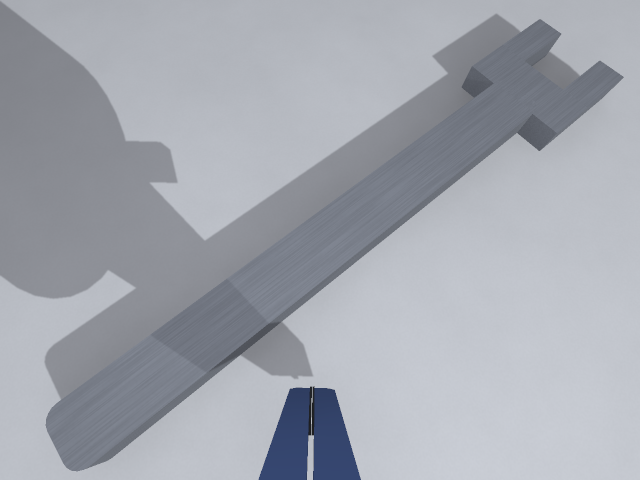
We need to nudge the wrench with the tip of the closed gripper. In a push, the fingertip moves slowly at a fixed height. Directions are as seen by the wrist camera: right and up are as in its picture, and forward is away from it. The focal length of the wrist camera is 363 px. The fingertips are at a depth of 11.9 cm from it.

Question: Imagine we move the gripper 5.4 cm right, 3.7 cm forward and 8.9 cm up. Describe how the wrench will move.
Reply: It slides along with almost no turn.
